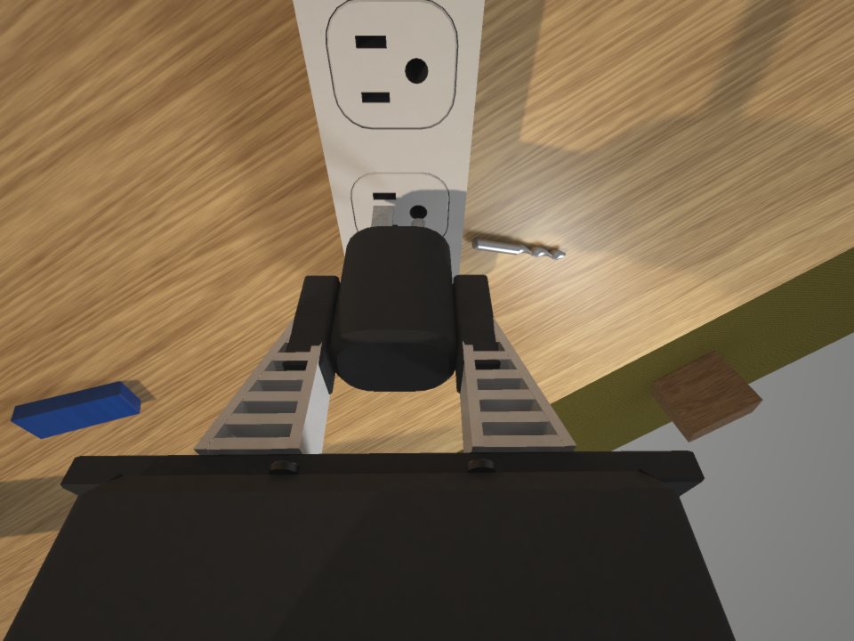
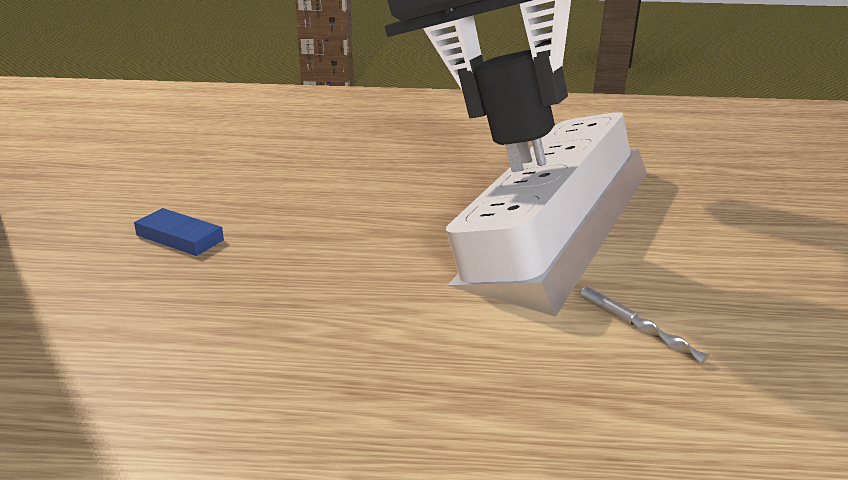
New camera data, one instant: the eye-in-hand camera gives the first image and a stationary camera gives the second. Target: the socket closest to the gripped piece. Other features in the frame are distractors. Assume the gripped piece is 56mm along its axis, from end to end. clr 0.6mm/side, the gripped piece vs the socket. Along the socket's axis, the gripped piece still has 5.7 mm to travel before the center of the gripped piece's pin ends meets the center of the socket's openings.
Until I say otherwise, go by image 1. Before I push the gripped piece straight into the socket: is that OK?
Yes. It's lined up and straight, so slide it straight in.
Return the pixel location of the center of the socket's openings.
(401, 212)
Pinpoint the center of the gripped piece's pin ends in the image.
(400, 223)
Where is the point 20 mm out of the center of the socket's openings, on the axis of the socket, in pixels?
(399, 252)
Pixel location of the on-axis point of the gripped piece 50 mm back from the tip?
(394, 348)
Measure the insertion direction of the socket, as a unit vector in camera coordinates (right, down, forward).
[-0.01, -0.78, 0.63]
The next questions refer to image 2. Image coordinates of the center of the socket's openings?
(533, 176)
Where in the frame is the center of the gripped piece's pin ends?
(531, 165)
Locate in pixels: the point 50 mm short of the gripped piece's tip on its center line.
(508, 70)
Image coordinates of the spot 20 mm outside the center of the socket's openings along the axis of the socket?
(525, 139)
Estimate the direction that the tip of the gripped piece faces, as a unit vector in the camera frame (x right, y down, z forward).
[0.27, 0.91, 0.33]
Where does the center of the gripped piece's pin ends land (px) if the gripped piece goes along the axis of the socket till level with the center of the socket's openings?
(533, 176)
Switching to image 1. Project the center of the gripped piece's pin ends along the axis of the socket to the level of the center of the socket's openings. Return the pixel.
(401, 212)
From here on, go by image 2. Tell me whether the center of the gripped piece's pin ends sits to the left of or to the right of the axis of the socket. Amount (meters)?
Right, 0.0001 m
